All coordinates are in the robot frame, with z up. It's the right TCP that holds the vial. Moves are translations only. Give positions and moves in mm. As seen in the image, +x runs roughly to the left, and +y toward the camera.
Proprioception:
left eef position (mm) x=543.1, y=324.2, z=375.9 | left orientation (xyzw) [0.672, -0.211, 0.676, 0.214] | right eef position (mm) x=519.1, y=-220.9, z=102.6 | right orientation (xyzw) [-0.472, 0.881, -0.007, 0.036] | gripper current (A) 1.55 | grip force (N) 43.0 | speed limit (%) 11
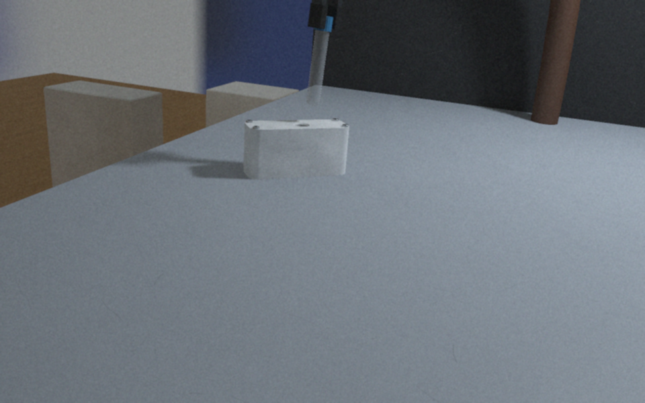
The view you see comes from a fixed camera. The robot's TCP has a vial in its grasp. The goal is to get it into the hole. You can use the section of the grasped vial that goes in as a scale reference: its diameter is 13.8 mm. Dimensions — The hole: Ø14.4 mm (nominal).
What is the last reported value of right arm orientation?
[-0.472, 0.881, -0.007, 0.036]
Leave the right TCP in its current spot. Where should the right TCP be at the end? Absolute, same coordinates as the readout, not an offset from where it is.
x=519.1, y=-220.9, z=102.6
